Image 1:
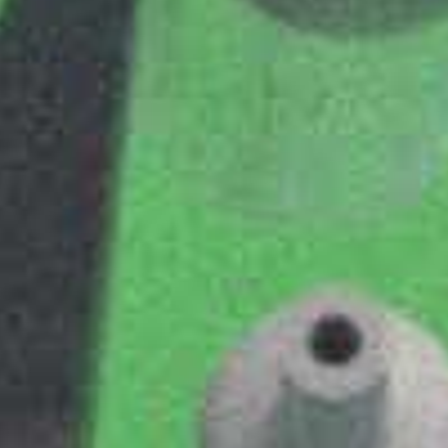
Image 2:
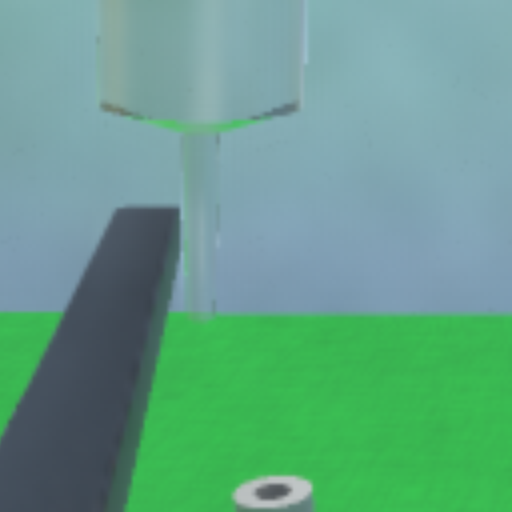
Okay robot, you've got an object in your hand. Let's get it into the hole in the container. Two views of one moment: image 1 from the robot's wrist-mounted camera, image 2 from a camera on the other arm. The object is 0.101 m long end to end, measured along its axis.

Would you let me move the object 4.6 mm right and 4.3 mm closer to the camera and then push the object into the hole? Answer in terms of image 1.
Not yet. Swing the object's upper end 6° left, pivoting on its leading end. Then make that move, and push it straight in.
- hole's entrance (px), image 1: (334, 340)
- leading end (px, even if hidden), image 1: (268, 198)
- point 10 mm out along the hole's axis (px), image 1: (334, 299)
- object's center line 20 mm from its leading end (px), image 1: (294, 95)
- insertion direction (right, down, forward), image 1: [0.00, 0.45, 0.89]
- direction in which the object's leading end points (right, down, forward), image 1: [-0.11, 0.44, 0.89]
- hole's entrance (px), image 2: (272, 491)
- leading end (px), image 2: (200, 317)
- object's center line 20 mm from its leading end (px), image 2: (200, 138)
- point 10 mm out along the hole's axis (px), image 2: (264, 408)
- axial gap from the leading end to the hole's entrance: 20.6 mm
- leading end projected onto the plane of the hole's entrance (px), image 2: (218, 491)
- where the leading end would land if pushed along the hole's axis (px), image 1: (273, 289)

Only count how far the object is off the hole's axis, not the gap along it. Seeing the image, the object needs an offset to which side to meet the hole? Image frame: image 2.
The right

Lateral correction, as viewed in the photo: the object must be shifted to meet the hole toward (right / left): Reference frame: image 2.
Right
